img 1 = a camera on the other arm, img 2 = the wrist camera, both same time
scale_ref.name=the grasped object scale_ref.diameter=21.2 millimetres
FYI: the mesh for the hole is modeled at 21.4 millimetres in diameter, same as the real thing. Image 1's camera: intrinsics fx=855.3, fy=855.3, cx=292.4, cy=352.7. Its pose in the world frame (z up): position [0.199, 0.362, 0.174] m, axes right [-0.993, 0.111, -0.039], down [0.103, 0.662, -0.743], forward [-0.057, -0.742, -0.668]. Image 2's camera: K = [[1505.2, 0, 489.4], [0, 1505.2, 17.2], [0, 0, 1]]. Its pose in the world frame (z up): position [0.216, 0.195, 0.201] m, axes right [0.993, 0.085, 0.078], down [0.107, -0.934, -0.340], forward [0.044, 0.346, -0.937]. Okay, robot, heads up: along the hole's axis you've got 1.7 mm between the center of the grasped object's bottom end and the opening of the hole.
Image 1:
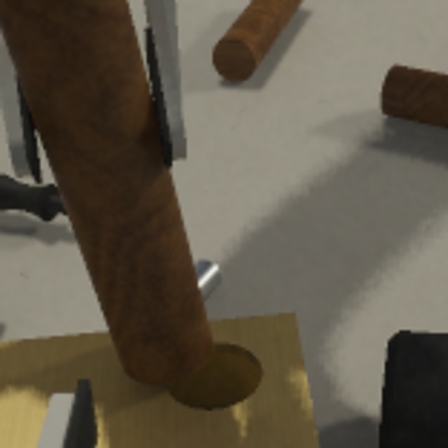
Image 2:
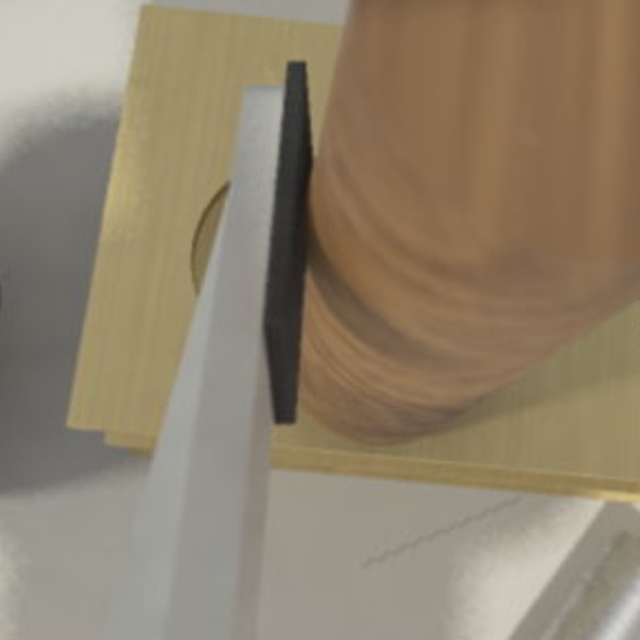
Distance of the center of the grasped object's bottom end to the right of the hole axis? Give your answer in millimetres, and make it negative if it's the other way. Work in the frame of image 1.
-9

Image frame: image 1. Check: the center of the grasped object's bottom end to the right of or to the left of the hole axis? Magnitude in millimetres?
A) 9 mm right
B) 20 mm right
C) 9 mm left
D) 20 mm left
C

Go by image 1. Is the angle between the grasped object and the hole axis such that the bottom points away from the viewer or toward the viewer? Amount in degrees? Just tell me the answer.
0 degrees

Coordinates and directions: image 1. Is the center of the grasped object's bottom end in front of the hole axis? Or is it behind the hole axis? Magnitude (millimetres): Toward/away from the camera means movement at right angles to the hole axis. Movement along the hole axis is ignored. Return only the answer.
behind, 8 mm

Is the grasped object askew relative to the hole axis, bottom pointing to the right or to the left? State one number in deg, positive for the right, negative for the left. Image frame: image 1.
+5

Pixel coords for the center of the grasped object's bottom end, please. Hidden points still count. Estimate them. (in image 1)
(167, 351)

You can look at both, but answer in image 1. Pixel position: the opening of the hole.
(213, 375)

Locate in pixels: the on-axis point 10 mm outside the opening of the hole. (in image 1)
(209, 340)

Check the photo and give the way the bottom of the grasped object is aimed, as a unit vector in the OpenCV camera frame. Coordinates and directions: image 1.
[0.12, 0.73, 0.68]

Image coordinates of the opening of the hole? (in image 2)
(295, 255)

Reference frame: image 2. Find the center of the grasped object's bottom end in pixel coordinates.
(384, 337)

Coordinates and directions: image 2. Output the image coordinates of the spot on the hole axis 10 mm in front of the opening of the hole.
(291, 235)

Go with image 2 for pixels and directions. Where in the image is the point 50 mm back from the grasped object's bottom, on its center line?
(453, 235)

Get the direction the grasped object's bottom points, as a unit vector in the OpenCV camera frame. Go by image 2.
[-0.16, 0.34, 0.93]

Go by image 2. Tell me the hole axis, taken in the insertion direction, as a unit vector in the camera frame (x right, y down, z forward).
[-0.08, 0.34, 0.94]

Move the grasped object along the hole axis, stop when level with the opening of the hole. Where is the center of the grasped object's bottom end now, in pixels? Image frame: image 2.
(383, 339)

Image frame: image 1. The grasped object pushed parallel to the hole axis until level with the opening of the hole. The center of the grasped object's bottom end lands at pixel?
(168, 356)

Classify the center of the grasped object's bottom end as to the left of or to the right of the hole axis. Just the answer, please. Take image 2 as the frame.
right

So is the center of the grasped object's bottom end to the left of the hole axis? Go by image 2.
no
